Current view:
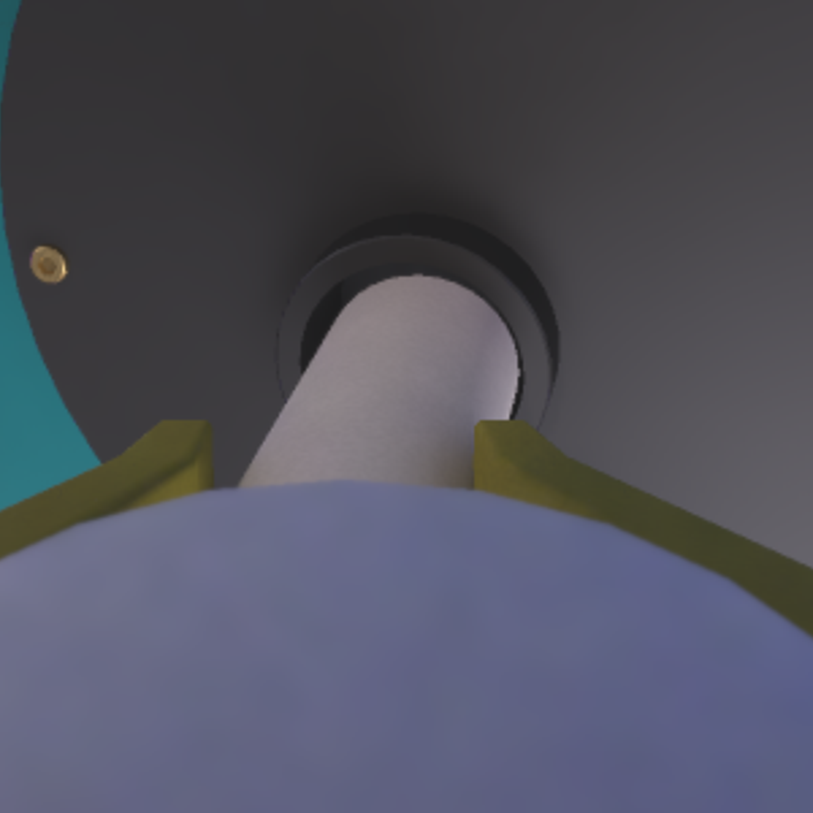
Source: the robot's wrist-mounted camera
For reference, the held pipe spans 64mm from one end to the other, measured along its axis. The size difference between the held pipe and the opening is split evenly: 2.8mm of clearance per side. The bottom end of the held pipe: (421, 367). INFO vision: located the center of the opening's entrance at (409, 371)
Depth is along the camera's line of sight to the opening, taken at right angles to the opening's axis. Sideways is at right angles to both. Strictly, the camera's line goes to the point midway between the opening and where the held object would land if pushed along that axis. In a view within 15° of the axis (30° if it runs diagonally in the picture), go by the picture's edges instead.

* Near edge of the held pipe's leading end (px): (462, 286)
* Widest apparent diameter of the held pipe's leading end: 194 px
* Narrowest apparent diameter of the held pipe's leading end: 174 px
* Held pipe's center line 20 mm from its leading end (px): (395, 428)
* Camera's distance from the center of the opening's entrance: 20.9 cm
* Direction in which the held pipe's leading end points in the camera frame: [0.22, -0.47, 0.85]
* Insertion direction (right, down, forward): [0.25, -0.47, 0.85]
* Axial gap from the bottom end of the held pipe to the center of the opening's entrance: 3.0 mm
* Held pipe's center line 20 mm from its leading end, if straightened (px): (391, 427)
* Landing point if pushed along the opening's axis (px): (425, 359)

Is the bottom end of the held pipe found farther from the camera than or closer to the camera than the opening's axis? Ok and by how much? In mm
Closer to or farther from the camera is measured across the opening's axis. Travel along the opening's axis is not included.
2.9 mm closer
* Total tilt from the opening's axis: 2°
